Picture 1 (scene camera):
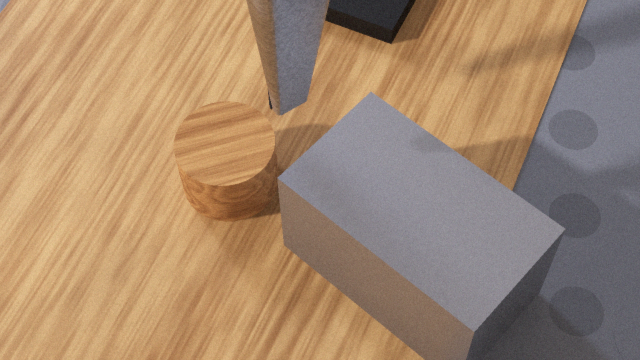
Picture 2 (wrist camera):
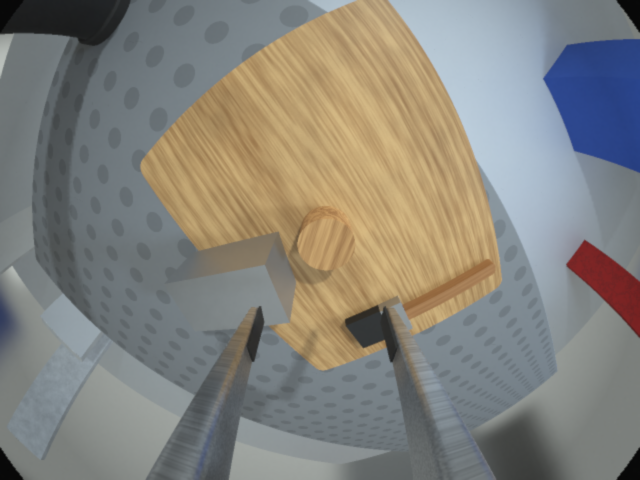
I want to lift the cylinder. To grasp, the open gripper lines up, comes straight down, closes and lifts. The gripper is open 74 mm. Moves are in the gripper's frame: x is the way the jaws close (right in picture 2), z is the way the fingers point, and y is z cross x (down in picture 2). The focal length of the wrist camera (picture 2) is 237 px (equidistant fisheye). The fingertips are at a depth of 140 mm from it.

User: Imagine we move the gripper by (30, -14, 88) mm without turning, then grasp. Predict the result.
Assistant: A finger hits the cylinder on the way in.

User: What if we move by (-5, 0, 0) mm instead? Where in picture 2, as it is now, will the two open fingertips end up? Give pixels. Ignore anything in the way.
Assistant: (254, 313) and (373, 314)

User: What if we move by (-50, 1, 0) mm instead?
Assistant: (194, 309) and (300, 316)
